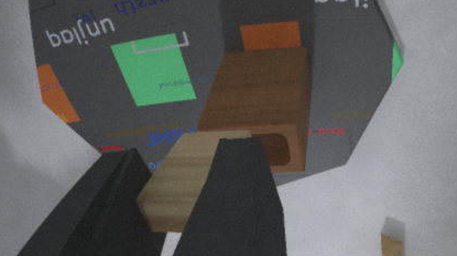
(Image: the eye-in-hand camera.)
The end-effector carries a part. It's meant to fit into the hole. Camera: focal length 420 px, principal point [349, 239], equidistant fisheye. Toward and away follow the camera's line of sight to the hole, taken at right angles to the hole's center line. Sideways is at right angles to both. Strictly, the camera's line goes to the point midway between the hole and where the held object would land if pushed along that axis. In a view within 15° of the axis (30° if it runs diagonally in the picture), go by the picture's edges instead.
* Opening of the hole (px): [252, 151]
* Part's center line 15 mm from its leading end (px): [189, 197]
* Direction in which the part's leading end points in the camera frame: [0.12, -0.71, 0.69]
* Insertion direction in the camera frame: [-0.01, -0.84, 0.54]
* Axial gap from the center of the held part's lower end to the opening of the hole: 13 mm
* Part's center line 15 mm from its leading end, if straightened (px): [203, 208]
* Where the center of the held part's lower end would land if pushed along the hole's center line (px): [231, 104]
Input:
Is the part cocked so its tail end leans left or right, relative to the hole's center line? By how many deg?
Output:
11 degrees left
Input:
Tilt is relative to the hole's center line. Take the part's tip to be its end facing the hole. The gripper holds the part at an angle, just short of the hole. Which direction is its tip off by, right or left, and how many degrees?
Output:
Right, 11 degrees
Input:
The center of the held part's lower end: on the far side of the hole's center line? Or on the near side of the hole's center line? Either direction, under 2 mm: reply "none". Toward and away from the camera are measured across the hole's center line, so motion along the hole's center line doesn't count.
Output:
Near side
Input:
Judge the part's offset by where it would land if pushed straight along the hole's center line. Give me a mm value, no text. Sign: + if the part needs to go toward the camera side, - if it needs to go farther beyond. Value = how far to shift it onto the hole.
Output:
-13
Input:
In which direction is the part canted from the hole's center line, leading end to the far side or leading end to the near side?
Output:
Far side
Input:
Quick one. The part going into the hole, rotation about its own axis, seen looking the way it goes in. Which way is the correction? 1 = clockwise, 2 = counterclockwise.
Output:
1
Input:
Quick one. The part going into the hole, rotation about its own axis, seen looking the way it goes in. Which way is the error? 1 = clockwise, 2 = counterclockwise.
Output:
2
